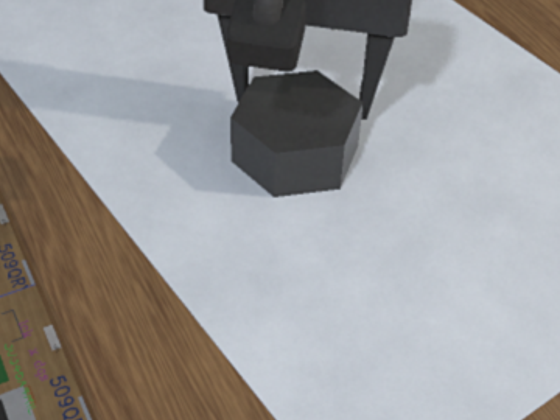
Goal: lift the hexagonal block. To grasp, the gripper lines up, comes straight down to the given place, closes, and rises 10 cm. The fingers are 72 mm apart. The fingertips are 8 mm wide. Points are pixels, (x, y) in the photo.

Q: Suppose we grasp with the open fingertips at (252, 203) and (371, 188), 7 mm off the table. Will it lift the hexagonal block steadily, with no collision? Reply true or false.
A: false
